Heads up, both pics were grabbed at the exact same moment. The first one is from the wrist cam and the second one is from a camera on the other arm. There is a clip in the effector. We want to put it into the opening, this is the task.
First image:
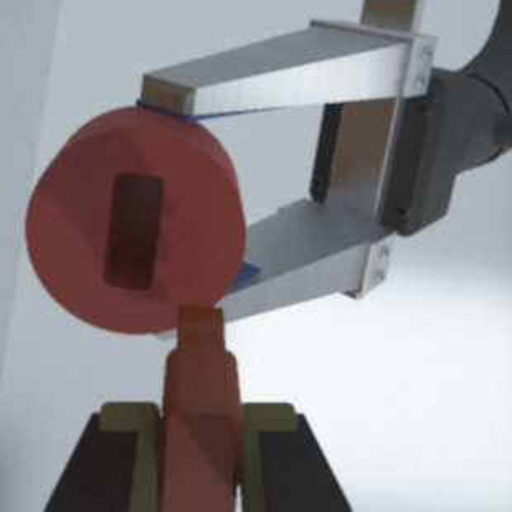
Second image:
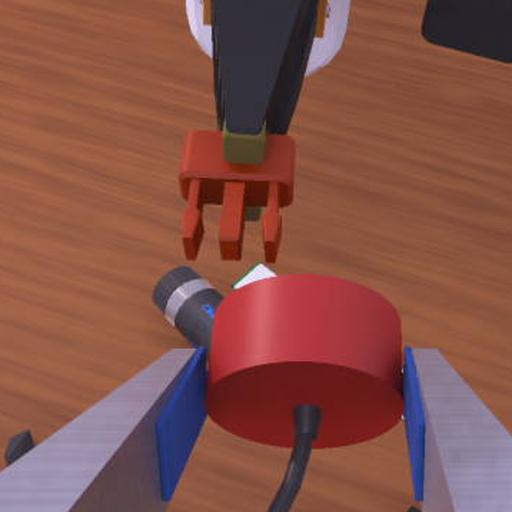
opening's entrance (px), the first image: (133, 232)
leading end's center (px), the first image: (197, 355)
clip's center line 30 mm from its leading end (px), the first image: (197, 484)
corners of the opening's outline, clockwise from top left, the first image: (114, 170), (165, 177), (151, 291), (102, 285)
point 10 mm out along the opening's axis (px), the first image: (127, 255)
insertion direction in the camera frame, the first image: [0.00, -0.22, 0.97]
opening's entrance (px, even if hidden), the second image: (310, 329)
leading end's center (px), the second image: (229, 250)
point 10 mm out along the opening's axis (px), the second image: (311, 292)
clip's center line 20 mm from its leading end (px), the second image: (237, 181)
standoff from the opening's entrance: 11.1 mm
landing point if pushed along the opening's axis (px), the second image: (224, 293)
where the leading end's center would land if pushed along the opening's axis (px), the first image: (197, 323)
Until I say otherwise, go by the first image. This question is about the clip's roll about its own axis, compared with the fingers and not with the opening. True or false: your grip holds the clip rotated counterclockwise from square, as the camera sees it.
False
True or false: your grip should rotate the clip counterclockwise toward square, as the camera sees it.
True
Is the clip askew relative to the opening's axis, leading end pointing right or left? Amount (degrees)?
0°
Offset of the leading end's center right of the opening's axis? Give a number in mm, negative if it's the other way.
14.1
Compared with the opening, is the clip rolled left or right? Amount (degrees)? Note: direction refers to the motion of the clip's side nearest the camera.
left, 4°
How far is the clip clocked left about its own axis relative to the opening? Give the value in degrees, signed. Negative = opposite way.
4
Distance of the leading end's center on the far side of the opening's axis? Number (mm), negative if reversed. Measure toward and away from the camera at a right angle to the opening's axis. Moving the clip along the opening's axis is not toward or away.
17.5
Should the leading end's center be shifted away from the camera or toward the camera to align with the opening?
toward
